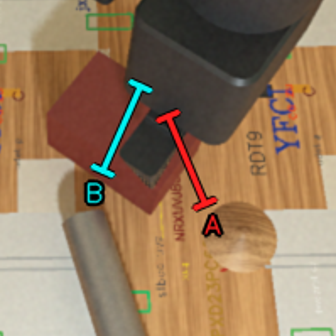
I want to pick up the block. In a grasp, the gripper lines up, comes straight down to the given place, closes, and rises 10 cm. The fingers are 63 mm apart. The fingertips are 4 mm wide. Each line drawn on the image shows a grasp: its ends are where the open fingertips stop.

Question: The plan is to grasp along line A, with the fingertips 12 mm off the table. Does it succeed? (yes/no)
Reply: no
